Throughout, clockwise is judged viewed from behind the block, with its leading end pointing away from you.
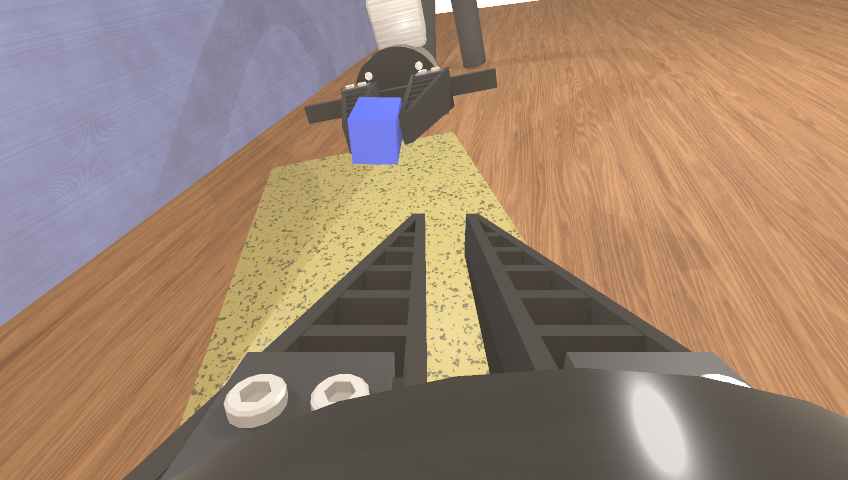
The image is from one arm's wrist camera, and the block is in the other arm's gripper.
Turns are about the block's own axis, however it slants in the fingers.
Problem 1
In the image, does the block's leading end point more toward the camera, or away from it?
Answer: Toward
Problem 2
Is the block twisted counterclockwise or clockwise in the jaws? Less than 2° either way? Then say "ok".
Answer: Counterclockwise
